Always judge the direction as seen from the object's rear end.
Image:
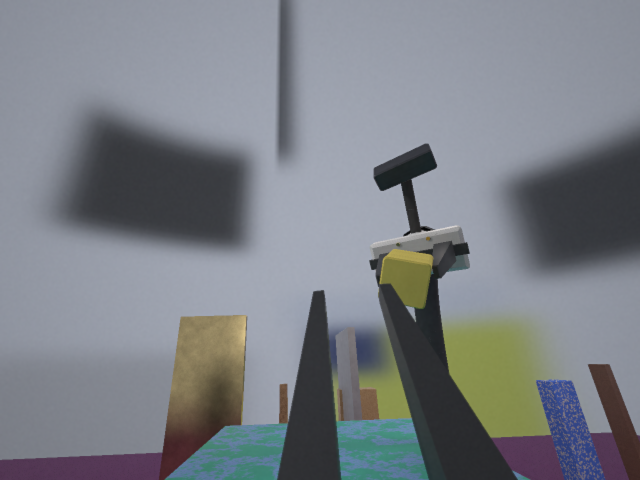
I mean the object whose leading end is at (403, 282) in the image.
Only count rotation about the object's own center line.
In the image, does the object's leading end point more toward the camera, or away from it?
Toward
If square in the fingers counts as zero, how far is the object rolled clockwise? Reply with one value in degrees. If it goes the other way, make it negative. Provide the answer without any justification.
-21
